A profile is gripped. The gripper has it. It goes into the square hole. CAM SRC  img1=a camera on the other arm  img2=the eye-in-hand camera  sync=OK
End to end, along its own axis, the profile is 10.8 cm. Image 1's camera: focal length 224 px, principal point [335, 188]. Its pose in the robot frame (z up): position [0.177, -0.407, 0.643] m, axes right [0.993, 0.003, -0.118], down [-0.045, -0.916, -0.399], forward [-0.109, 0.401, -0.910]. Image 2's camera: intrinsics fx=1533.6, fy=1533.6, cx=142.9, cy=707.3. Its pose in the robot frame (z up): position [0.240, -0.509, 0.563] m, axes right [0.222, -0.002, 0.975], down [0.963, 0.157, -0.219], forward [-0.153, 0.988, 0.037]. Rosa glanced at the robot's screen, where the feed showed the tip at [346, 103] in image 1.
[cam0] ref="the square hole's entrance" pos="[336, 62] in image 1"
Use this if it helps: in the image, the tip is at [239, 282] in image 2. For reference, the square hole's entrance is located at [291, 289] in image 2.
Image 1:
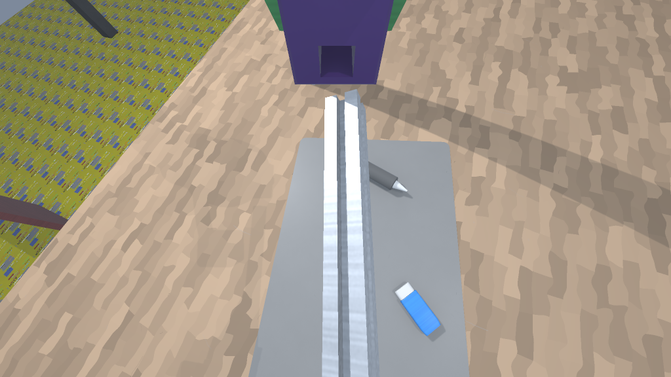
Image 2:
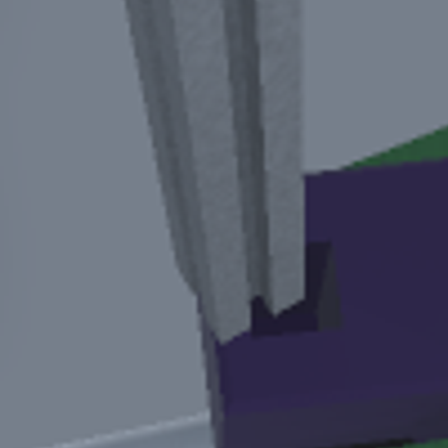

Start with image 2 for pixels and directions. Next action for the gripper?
Tilt the profile's rear end 4° to the right, pivoting on its tip. Turn it 22° clockwise, as seen from its rear end. Move the profile 5.7 mm to the right and 4.4 mm away from the viewer. Then guide it straight in.
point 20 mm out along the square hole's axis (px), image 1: [336, 115]
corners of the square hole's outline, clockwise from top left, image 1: [318, 45], [355, 45], [352, 77], [320, 77]
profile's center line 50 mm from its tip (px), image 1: [349, 273]
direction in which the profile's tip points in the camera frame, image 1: [-0.01, -0.95, 0.30]
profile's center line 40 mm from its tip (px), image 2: [219, 80]
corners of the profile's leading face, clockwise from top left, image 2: [176, 267], [258, 221], [303, 298], [221, 344]
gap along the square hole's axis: 9.9 mm
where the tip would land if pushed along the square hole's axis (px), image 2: [236, 320]
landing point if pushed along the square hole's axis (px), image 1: [345, 80]
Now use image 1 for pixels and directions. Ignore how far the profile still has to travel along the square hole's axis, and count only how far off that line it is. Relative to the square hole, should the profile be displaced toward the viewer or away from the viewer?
Toward the viewer
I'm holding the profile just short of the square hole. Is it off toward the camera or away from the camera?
It's off away from the camera.
